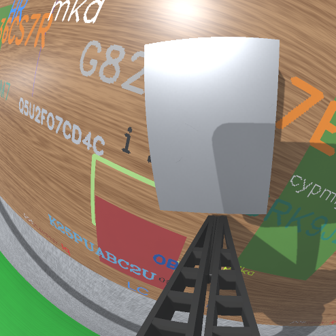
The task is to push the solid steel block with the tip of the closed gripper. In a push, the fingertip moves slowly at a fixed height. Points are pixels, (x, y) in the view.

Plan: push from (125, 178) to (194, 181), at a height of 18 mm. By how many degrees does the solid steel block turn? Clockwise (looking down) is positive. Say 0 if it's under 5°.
-24

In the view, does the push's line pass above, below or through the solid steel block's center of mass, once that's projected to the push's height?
Below it

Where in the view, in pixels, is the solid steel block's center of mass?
(212, 126)
